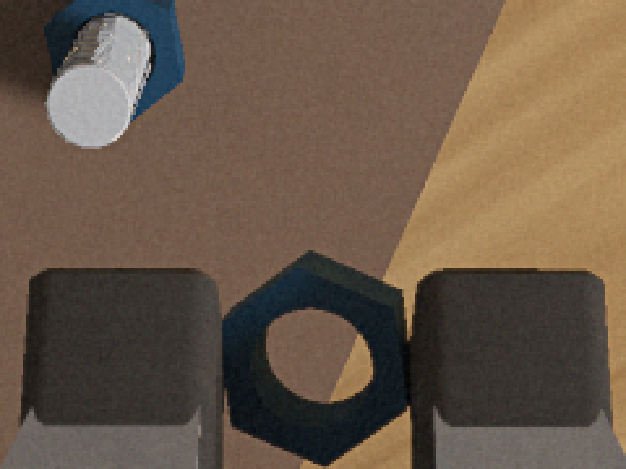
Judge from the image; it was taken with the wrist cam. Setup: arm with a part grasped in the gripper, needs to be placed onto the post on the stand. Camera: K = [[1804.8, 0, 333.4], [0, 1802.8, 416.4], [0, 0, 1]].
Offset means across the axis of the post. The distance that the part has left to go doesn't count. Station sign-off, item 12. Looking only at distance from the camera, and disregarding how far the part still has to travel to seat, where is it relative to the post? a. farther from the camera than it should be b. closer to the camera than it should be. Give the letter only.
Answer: a

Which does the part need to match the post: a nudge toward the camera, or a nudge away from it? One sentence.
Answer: It needs a nudge toward the camera.

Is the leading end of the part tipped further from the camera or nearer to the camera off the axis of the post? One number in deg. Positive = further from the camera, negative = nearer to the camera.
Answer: 6

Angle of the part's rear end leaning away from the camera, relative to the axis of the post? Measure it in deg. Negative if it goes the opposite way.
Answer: -6

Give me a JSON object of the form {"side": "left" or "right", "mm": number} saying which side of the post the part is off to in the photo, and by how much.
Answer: {"side": "right", "mm": 17.0}

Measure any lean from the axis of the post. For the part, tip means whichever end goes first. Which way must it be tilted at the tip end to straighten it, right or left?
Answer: left
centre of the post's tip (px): [88, 107]
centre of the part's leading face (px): [323, 346]
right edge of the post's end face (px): [130, 116]
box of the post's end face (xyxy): [46, 64, 130, 148]
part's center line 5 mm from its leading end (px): [311, 368]
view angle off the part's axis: 16°
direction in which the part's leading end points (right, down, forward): [0.12, -0.28, 0.95]
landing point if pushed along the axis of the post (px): [322, 203]
